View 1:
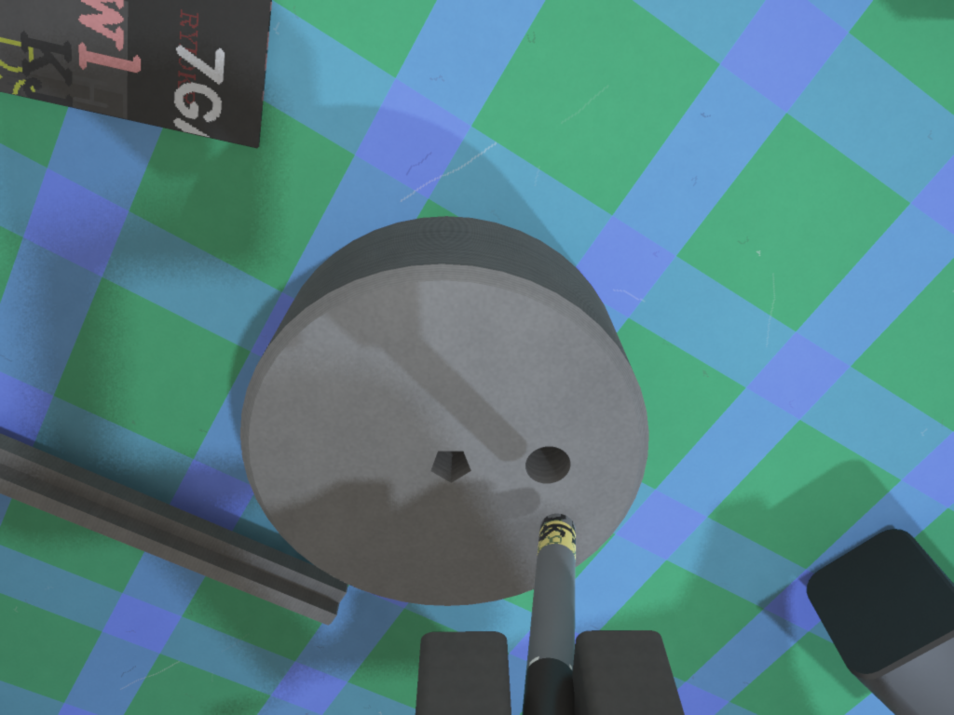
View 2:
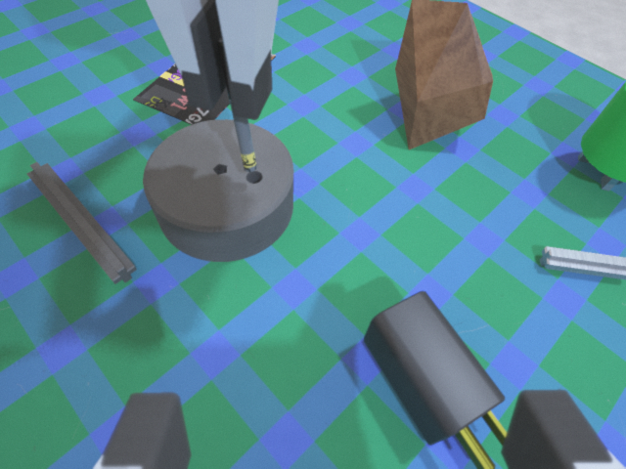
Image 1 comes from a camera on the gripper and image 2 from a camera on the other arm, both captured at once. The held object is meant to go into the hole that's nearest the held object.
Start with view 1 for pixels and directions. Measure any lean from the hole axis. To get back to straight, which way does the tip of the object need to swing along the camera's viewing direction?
Toward the camera

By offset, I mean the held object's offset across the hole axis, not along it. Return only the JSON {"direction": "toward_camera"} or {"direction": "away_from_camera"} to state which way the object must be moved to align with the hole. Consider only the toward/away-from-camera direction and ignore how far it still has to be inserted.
{"direction": "toward_camera"}

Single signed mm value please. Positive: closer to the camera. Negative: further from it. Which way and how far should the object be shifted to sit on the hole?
4.7

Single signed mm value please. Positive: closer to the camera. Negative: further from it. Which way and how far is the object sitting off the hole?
-4.7

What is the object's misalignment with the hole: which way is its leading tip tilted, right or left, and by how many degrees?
Right, 6 degrees

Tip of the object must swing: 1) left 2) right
1

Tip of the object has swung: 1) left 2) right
2
